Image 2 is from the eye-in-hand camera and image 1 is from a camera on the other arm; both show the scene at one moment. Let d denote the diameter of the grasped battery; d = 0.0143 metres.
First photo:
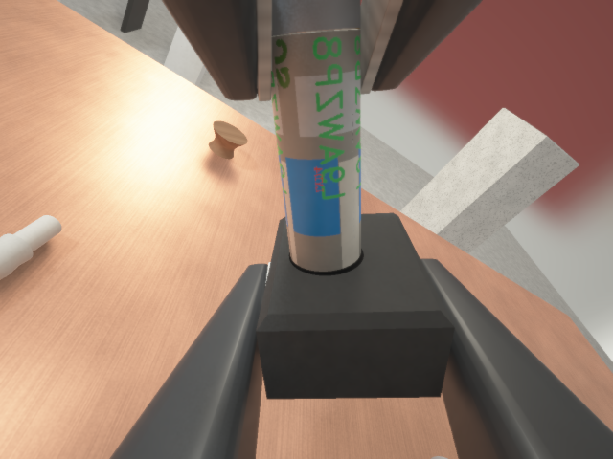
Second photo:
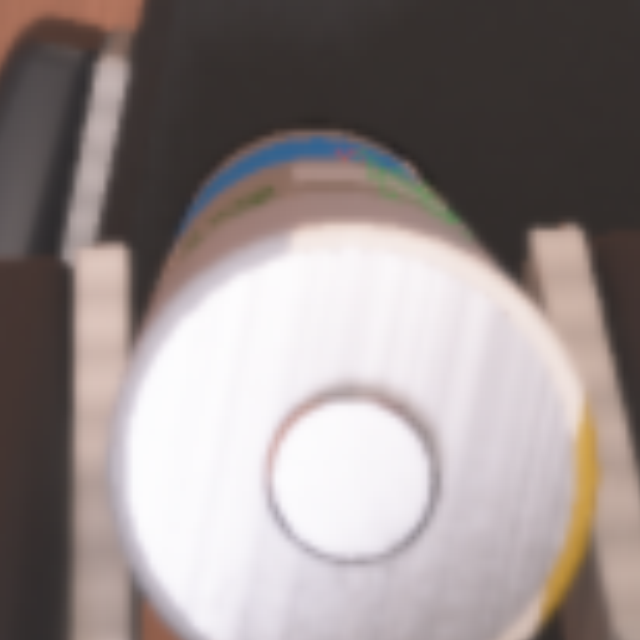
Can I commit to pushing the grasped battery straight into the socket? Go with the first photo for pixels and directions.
Yes. It's lined up and straight, so push it straight in.
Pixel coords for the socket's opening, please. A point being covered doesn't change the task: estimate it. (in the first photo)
(326, 254)
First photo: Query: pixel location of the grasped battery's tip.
(325, 252)
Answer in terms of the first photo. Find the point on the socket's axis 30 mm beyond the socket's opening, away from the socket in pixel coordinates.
(321, 96)
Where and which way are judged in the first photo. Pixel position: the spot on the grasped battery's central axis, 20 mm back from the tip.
(319, 155)
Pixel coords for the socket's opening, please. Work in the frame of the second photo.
(316, 267)
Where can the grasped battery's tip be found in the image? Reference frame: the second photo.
(314, 266)
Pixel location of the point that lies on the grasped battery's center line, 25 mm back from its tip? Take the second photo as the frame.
(327, 339)
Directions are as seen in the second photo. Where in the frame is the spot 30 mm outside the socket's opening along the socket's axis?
(355, 359)
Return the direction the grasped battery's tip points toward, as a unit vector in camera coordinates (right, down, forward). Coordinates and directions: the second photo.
[0.09, -0.01, 1.00]
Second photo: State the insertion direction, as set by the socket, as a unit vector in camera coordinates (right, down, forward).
[0.06, -0.01, 1.00]
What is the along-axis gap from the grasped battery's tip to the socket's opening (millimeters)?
0
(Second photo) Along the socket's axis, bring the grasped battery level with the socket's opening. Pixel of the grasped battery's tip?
(313, 265)
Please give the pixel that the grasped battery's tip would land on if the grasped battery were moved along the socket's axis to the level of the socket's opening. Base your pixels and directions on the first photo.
(325, 253)
